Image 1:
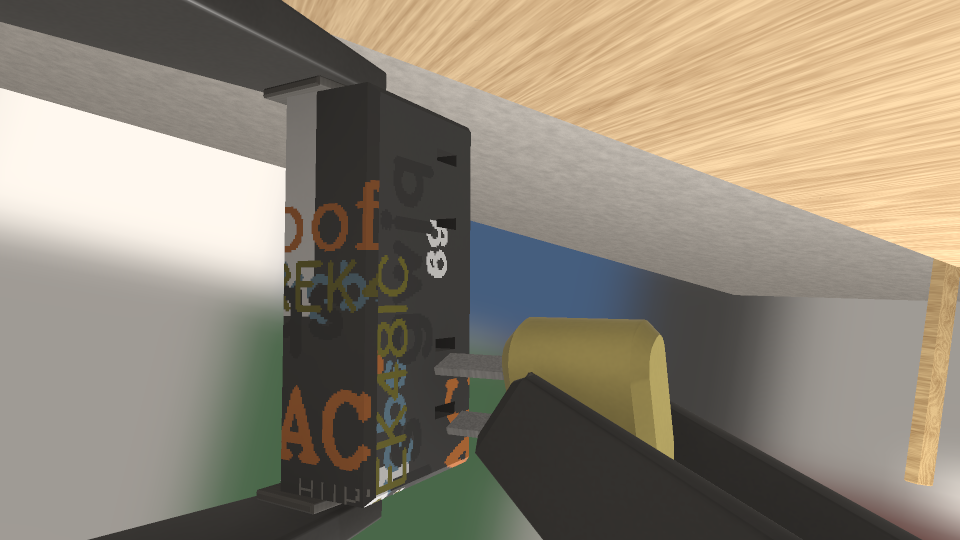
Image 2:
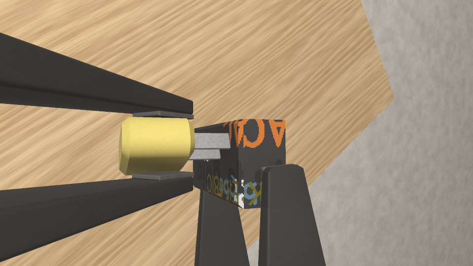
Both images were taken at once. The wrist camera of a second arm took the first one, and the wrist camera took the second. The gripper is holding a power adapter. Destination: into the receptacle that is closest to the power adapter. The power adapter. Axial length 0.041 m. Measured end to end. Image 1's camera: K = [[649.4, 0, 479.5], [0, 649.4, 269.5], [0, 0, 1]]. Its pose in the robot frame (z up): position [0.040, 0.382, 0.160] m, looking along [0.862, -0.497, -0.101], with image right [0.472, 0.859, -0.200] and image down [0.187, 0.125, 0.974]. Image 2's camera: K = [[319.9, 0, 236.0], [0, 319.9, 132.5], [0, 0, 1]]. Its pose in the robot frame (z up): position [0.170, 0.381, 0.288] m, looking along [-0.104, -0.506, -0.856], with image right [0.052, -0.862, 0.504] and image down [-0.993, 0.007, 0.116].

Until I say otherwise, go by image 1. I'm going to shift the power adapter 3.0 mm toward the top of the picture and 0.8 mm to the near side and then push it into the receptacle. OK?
No. Roll the power adapter 21 deg clockwise, as seen from its tail end. Then make that move, and slide it straight in.
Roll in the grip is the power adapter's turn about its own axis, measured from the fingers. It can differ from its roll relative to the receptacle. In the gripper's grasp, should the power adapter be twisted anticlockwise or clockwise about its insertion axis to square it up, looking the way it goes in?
Clockwise
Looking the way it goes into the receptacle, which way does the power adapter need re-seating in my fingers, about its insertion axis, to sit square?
Clockwise
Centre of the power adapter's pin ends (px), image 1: (447, 393)
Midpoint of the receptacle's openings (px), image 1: (445, 377)
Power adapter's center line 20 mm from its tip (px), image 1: (543, 401)
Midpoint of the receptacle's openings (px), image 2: (222, 147)
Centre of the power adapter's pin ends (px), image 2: (224, 146)
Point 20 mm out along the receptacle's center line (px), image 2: (176, 147)
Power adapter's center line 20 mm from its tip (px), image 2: (176, 147)
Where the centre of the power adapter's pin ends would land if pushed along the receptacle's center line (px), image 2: (225, 146)
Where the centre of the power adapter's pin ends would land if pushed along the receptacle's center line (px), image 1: (446, 393)
